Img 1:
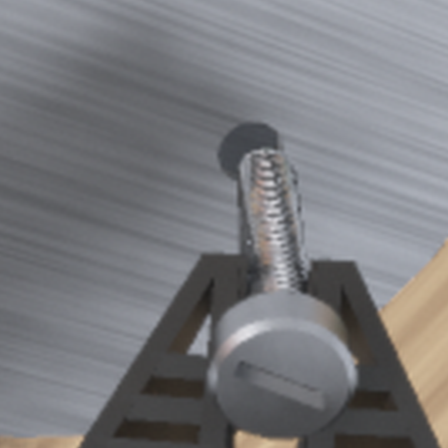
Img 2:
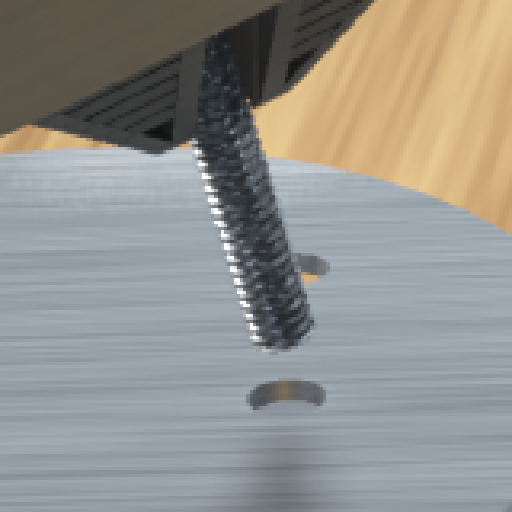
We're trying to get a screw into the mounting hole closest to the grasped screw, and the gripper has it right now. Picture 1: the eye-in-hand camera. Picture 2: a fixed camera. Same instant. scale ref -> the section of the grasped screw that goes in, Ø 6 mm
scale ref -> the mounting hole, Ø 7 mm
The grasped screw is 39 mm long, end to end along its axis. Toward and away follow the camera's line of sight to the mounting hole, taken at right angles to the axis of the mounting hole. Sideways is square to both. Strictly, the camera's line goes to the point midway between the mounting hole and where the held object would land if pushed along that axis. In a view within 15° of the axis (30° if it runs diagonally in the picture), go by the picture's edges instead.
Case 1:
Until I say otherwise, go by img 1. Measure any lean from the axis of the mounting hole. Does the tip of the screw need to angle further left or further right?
Further left

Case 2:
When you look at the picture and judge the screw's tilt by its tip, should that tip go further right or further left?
The tip should go further left.

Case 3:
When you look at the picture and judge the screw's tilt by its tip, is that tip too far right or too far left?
The tip is too far right.

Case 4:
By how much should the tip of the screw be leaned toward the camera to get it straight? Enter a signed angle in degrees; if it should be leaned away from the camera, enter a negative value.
7°

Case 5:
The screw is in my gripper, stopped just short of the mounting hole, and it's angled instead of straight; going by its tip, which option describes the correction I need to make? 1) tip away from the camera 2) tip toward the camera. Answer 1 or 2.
2

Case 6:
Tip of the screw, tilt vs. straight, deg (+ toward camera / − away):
-7°
